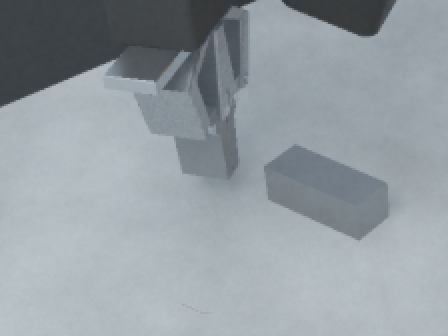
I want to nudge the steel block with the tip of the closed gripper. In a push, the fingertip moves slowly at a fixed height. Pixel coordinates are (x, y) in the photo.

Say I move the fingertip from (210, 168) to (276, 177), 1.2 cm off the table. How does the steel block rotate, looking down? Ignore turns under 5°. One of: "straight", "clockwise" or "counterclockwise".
straight
